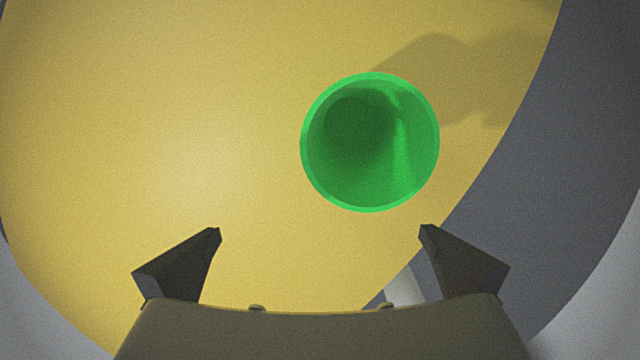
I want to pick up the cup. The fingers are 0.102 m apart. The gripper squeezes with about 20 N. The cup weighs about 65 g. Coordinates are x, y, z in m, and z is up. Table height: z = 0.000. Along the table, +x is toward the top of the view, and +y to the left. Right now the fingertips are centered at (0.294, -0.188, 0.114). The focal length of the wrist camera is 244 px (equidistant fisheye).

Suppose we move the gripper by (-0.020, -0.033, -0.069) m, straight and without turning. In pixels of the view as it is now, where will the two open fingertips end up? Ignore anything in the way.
(295, 207) and (420, 204)

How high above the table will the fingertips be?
0.045 m

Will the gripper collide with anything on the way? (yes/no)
no
